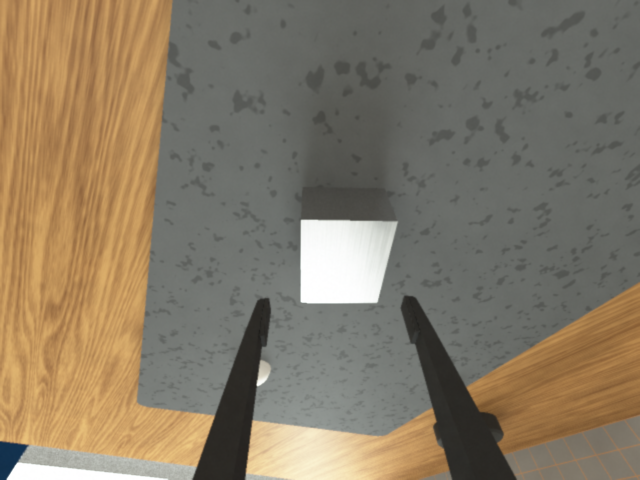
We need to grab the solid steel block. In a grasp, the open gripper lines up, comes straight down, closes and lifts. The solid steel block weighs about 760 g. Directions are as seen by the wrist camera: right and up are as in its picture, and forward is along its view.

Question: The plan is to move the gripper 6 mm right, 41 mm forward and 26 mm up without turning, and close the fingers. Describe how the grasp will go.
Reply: It's held firmly, and lifts cleanly.

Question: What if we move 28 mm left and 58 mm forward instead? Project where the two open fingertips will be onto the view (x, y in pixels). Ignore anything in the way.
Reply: (243, 284) and (335, 283)

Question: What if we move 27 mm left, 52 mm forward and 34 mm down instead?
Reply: (242, 338) and (338, 336)

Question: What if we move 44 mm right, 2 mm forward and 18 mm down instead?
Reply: (363, 341) and (492, 338)

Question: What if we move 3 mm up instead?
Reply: (270, 297) and (401, 294)

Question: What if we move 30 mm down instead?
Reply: (270, 367) and (401, 364)

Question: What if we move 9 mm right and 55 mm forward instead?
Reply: (298, 285) and (392, 283)

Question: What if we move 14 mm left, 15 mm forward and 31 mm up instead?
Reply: (247, 236) and (366, 235)

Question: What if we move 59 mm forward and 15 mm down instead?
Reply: (285, 306) and (377, 304)
